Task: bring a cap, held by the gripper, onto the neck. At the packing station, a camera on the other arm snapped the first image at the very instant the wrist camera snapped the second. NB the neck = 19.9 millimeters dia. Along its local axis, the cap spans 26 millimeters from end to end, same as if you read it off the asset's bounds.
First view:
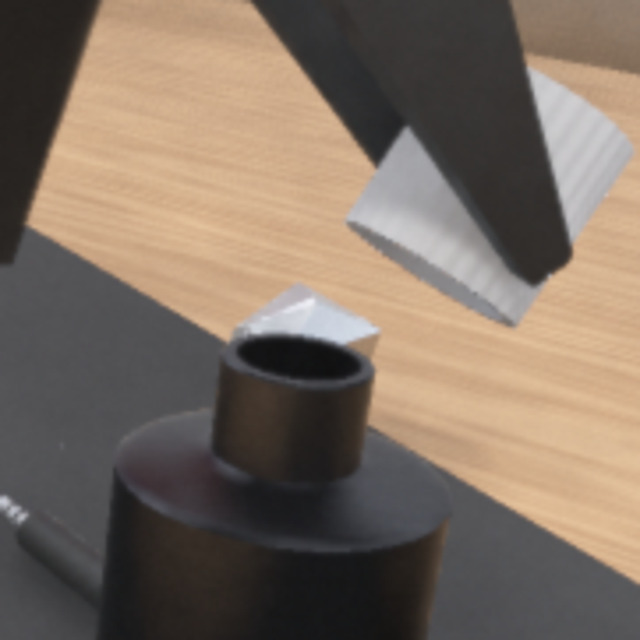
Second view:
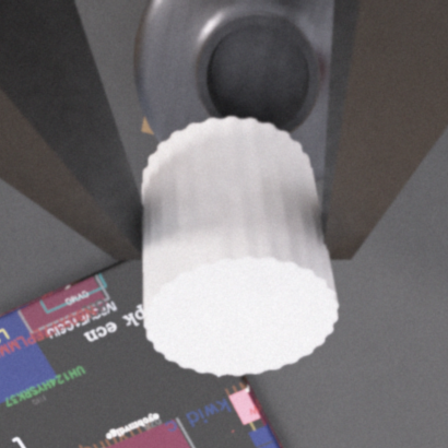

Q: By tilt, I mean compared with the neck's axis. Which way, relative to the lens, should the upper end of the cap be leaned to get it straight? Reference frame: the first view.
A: Toward the lens

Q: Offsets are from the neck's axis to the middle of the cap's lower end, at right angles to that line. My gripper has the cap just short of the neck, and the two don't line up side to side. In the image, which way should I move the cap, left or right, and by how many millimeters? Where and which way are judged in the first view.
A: Left, 14.5 mm
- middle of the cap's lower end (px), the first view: (429,274)
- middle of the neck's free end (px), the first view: (298,358)
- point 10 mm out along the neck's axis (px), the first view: (309,285)
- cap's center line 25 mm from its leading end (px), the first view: (541,106)
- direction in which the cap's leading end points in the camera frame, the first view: [-0.54, 0.84, 0.08]
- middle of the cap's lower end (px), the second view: (228,185)
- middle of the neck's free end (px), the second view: (258,79)
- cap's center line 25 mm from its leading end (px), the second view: (242,317)
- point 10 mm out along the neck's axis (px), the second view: (256,85)
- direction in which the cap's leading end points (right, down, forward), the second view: [-0.12, -0.80, 0.59]
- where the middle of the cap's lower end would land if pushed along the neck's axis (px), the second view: (232,169)
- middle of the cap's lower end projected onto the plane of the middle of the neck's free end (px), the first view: (412,367)

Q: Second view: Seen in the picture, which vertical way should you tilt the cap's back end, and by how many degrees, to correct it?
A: Up, 32°

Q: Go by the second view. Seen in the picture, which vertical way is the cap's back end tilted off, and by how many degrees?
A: Down, 32°
